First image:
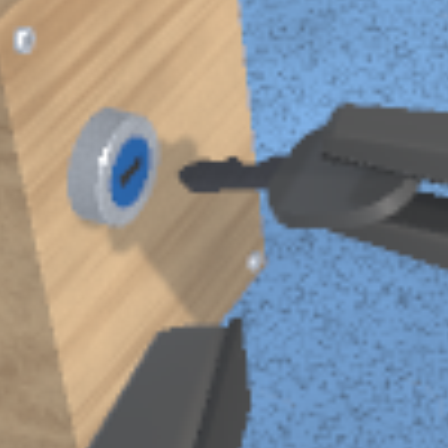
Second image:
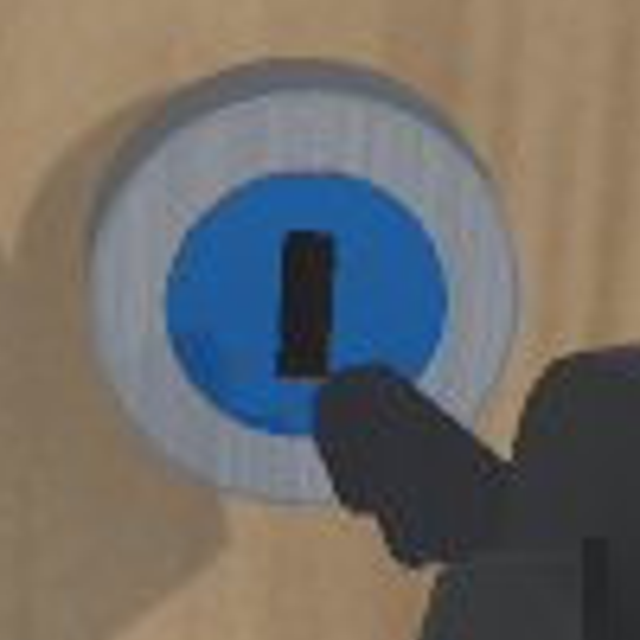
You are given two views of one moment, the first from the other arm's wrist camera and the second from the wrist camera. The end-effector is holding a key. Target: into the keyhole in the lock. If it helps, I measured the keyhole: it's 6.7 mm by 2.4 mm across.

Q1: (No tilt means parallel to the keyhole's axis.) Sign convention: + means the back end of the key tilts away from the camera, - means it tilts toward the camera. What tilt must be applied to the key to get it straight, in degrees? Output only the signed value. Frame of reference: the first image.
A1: +12
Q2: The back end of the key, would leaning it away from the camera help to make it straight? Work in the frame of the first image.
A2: Yes
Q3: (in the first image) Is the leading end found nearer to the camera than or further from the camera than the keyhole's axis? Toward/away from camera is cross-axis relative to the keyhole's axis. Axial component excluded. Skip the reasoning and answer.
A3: further
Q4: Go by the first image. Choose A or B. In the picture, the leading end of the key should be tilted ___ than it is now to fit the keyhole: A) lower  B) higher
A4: B
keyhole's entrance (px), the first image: (130, 171)
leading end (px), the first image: (182, 175)
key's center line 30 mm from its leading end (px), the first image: (334, 170)
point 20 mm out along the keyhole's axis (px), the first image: (236, 199)
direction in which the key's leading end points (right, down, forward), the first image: [-0.90, 0.00, 0.43]
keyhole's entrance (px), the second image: (306, 304)
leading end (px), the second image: (334, 411)
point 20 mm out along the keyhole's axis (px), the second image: (348, 465)
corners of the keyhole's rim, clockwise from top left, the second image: (283, 230), (337, 232), (328, 377), (275, 375)
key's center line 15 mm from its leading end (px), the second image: (482, 544)
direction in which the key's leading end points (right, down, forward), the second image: [-0.43, -0.36, 0.83]
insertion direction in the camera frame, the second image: [-0.13, -0.36, 0.92]
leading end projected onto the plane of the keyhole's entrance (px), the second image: (316, 342)
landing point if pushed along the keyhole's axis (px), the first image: (135, 163)
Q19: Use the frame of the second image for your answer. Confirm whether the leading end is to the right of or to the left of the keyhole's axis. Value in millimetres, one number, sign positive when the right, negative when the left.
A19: 0.0
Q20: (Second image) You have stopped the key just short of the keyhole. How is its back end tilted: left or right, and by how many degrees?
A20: Right, 17°
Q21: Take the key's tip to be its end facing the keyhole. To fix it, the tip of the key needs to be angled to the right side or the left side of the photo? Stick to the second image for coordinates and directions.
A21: It needs to be angled to the right side.
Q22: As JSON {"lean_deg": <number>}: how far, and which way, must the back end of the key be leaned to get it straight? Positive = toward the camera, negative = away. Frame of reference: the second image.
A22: {"lean_deg": 6}
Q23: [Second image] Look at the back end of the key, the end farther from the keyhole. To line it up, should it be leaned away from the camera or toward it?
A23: Toward it
